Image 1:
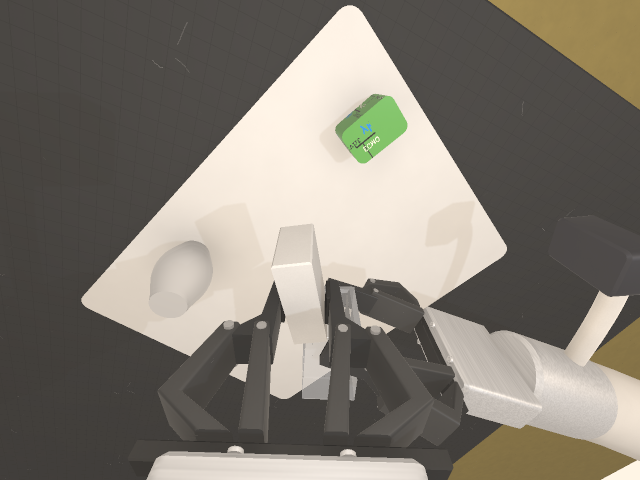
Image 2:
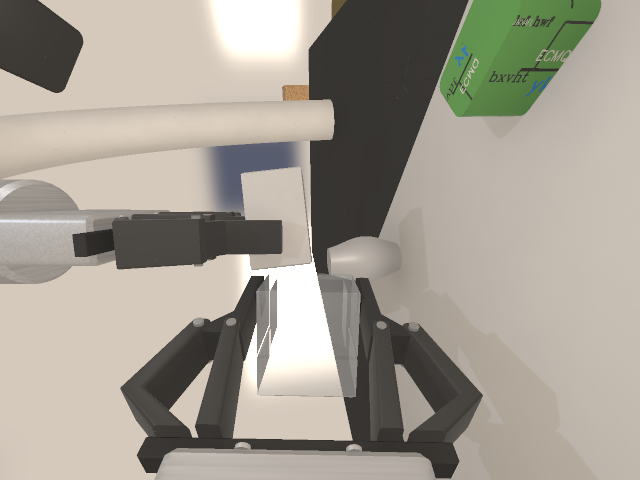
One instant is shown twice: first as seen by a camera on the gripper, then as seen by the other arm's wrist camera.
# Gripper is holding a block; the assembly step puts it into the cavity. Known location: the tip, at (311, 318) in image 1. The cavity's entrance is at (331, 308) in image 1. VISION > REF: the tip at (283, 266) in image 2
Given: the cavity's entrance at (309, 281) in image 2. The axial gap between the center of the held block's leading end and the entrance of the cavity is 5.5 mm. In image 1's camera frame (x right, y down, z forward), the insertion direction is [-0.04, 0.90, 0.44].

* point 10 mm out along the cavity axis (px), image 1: (332, 297)
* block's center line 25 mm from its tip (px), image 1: (305, 291)
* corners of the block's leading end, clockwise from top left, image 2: (252, 270), (259, 268), (311, 262), (310, 264)
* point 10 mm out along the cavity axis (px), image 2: (310, 265)
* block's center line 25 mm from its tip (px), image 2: (279, 227)
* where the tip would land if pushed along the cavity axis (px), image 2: (283, 274)
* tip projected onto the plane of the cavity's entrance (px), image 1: (311, 325)

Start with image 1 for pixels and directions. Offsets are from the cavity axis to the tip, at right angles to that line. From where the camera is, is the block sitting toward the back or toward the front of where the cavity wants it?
front

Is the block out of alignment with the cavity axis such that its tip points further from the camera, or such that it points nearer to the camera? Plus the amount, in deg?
8 degrees further

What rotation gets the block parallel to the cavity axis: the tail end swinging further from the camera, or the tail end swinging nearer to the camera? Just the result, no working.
further

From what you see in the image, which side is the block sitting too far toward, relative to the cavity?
The left

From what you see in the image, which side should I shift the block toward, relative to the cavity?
The right

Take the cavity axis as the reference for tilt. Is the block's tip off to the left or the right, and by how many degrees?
The right, 10°

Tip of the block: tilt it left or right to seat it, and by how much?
Left by 10°

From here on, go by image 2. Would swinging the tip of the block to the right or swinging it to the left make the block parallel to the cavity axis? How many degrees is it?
7 degrees left

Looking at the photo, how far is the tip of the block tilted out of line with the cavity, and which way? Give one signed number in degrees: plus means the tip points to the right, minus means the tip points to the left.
7°
